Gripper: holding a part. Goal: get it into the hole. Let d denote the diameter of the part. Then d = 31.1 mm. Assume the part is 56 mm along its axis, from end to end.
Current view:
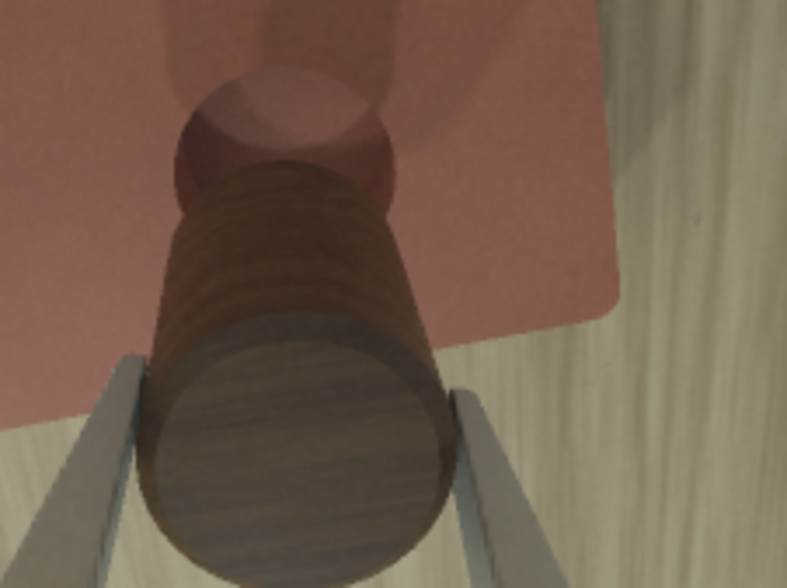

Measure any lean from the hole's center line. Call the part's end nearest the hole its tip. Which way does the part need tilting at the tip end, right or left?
Right
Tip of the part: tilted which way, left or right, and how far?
1.9° to the left
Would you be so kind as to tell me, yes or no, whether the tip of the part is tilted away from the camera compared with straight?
Yes
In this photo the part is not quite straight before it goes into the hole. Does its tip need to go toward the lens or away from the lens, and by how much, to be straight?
Toward the lens, 4.5°
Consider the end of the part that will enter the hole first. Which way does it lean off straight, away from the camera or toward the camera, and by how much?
Away from the camera, 4.5°
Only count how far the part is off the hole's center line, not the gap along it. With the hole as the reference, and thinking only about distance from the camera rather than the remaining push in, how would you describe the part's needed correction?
Closer to the camera
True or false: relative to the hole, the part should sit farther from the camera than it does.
False
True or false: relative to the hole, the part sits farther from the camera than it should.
True
